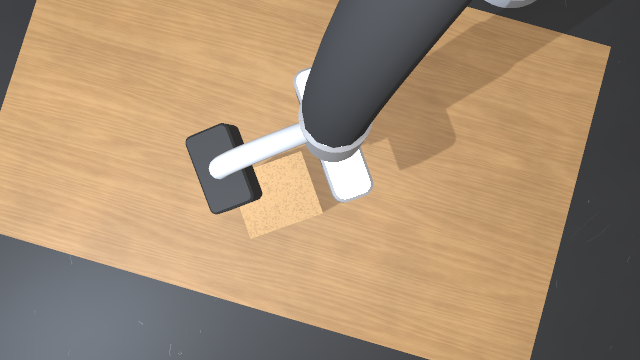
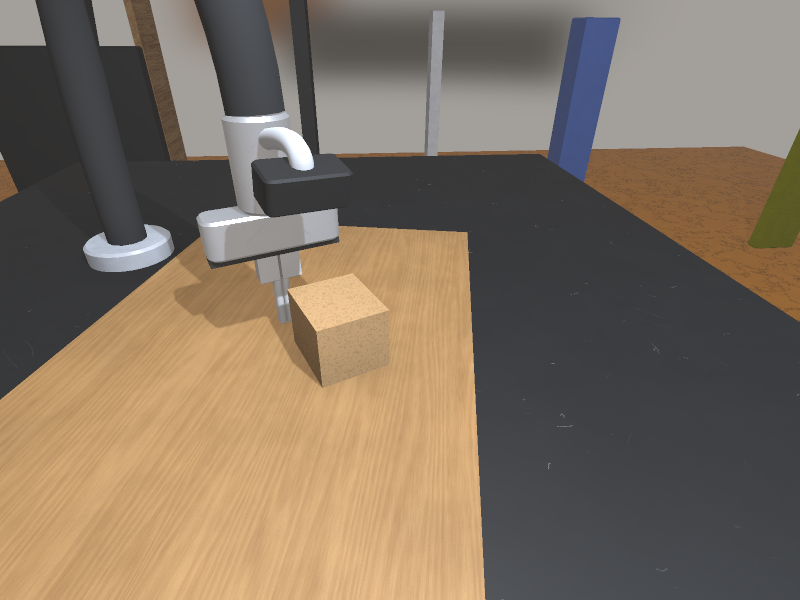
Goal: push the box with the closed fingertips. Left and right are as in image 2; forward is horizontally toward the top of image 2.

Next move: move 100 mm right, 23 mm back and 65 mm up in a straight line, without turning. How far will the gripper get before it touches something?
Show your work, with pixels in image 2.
Path of the gripper's tip: [286, 320] to [396, 268]
Height above the table: 5 mm to 70 mm
After 39 mm, a finger hits the box at [312, 283].
Answer: About 39 mm
